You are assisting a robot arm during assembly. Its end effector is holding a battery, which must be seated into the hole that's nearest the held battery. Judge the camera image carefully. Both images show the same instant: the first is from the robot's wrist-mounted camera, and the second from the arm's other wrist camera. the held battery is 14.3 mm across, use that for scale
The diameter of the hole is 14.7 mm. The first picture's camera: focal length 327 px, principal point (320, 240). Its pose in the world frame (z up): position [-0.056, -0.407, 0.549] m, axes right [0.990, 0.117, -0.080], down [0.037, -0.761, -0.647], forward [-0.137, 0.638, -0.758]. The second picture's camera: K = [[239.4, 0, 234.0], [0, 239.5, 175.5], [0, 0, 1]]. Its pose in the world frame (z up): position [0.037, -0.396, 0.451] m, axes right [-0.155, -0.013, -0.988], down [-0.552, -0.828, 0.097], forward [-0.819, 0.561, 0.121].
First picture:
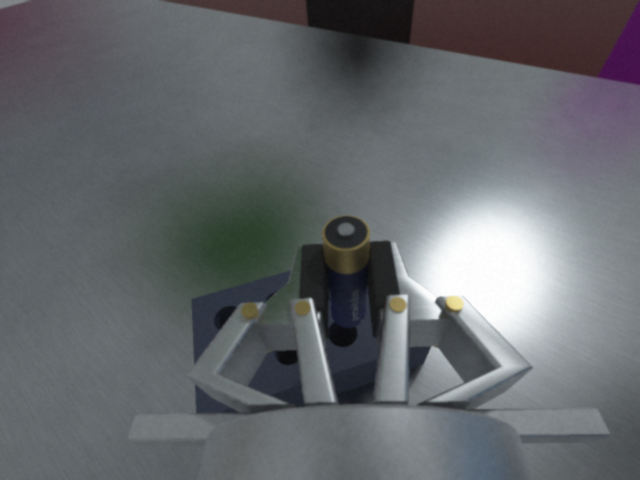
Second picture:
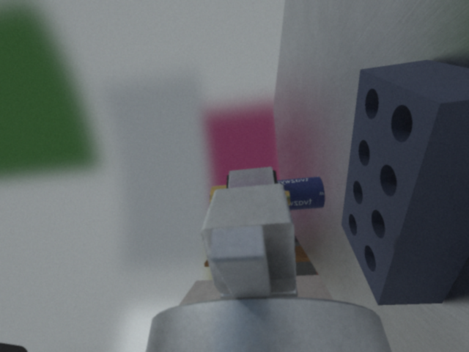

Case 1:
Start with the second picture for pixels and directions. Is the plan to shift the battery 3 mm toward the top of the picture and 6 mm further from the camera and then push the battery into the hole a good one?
Yes. It's already straight, so go ahead.
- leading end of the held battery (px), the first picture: (348, 312)
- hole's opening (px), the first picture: (342, 332)
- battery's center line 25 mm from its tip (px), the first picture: (347, 278)
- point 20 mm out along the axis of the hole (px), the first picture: (341, 313)
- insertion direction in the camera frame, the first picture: [0.08, 0.65, 0.76]
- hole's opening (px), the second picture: (387, 180)
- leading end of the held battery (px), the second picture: (321, 192)
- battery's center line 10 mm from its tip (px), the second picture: (298, 193)
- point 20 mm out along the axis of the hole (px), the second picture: (342, 184)
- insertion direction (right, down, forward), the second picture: [0.99, -0.10, -0.12]
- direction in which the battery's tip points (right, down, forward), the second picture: [0.99, -0.10, -0.12]
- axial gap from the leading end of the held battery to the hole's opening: 31 mm
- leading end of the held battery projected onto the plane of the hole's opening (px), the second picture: (395, 185)
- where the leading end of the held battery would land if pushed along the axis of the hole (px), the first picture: (349, 343)
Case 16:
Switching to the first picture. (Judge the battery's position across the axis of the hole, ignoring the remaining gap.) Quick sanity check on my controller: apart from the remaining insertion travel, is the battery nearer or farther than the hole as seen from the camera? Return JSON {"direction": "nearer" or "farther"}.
{"direction": "nearer"}
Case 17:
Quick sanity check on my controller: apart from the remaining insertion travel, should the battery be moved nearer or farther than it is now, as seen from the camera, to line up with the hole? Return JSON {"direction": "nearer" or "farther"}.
{"direction": "farther"}
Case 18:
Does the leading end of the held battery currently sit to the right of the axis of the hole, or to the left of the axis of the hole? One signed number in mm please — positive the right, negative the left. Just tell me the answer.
3
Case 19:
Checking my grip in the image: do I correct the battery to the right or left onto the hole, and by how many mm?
Left, 3 mm
